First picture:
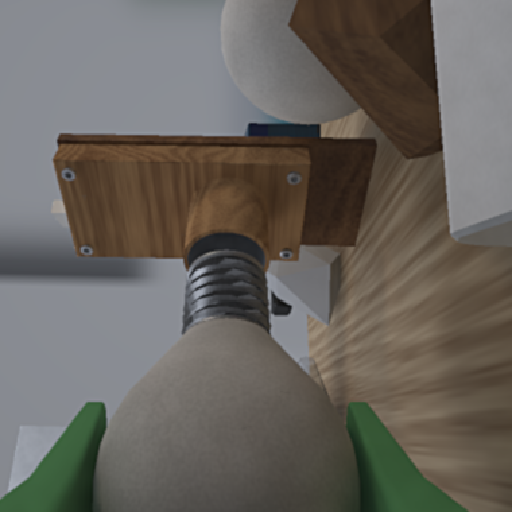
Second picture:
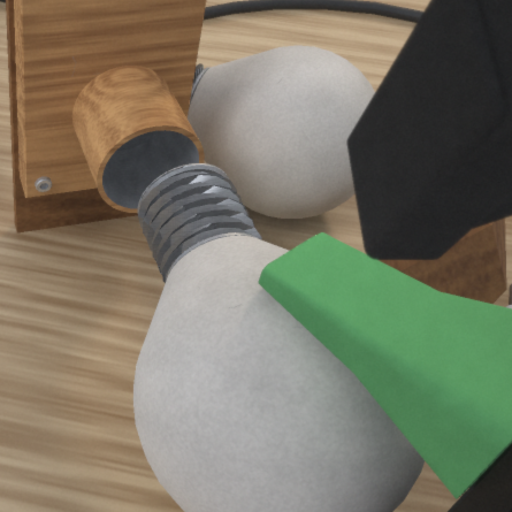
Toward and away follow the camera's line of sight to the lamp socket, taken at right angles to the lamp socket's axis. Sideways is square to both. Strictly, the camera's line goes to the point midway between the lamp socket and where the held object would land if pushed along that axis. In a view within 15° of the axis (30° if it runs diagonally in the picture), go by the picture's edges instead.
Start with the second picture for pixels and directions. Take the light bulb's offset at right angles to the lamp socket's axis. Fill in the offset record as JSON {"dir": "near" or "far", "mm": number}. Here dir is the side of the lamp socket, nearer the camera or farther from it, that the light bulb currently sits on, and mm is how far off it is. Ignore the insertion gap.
{"dir": "far", "mm": 3}

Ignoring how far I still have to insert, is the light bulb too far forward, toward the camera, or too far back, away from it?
It's too far back.

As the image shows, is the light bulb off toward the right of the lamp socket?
Yes
